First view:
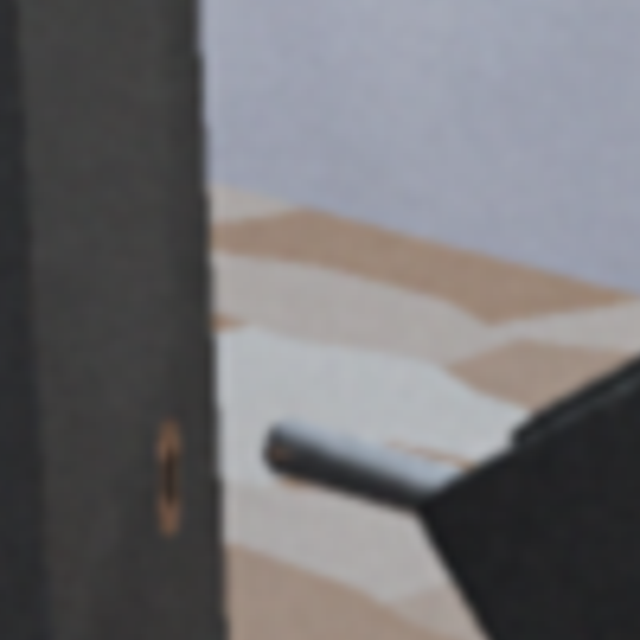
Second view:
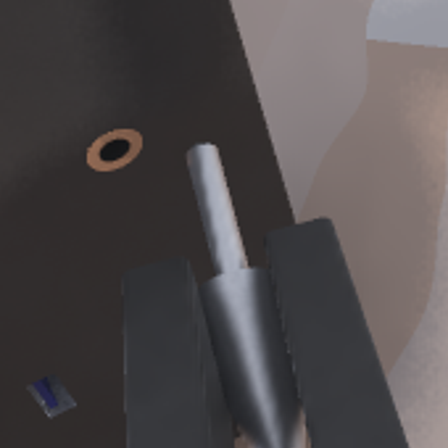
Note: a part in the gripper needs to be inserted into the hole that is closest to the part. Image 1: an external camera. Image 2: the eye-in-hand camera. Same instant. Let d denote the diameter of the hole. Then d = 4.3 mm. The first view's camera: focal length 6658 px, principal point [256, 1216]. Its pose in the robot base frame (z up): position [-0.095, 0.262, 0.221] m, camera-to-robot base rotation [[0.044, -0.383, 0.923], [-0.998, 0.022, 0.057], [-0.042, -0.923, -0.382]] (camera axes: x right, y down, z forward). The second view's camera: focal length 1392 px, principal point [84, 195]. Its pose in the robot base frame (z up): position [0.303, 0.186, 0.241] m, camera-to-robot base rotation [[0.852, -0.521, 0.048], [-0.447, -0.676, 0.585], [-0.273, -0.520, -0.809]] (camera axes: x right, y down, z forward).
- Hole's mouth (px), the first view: [169, 477]
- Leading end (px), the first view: [271, 442]
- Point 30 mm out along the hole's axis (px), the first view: [634, 479]
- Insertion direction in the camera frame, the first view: [-0.99, -0.02, 0.17]
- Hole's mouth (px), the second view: [114, 149]
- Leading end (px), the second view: [200, 147]
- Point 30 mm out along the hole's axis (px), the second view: [209, 339]
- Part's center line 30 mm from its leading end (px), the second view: [260, 378]
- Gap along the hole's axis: 5 mm
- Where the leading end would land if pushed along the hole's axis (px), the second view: [184, 118]
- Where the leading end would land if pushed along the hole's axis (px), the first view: [194, 442]

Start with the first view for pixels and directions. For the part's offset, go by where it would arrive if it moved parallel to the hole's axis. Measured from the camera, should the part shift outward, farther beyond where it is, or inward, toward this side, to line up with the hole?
Inward

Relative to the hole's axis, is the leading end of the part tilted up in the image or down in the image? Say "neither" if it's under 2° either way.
Up

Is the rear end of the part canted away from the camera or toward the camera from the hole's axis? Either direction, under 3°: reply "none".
Toward

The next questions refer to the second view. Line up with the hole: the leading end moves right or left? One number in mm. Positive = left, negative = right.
10

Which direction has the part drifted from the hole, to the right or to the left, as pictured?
It has drifted to the right.
